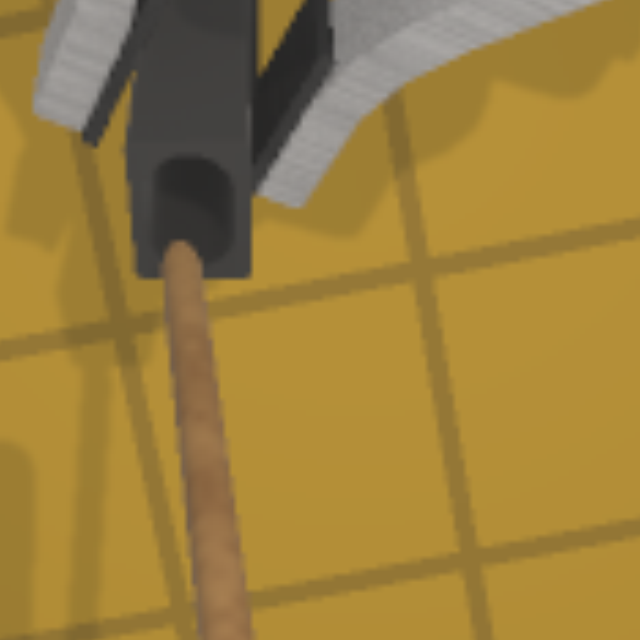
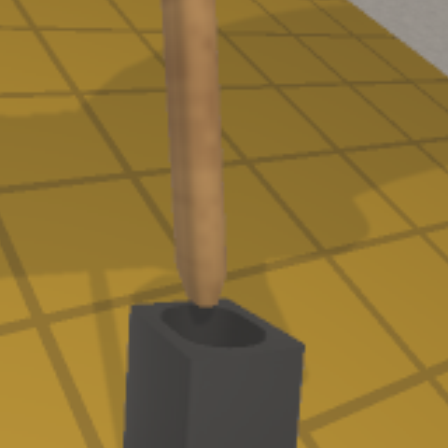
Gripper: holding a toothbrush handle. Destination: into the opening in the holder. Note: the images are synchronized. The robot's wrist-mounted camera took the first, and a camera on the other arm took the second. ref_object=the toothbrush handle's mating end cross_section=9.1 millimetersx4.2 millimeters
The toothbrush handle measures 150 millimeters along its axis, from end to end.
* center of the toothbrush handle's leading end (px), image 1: (179, 260)
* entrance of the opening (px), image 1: (190, 213)
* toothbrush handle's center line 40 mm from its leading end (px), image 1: (212, 529)
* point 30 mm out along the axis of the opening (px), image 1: (181, 396)
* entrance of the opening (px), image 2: (211, 324)
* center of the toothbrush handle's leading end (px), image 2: (202, 300)
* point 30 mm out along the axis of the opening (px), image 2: (229, 52)
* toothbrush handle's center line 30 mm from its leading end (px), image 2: (189, 47)
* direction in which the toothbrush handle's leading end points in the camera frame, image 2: [0.05, 0.99, 0.15]
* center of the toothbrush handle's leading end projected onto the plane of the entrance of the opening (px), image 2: (201, 308)
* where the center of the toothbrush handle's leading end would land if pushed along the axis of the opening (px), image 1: (179, 254)
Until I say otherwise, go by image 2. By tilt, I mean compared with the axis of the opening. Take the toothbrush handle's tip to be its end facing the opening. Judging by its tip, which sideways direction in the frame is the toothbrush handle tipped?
Right
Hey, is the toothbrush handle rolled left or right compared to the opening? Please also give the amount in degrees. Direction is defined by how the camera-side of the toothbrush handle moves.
left, 2 deg
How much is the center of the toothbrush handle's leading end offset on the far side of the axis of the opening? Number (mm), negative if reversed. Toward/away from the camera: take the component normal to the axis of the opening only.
6
